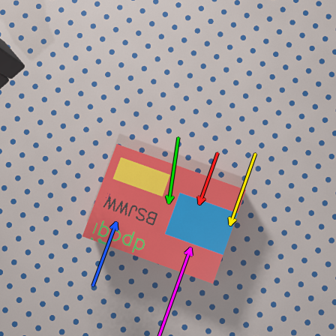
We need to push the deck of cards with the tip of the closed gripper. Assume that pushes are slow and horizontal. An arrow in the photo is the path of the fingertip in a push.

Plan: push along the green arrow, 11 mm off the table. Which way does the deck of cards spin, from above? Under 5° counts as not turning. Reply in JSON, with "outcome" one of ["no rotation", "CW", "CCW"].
{"outcome": "no rotation"}
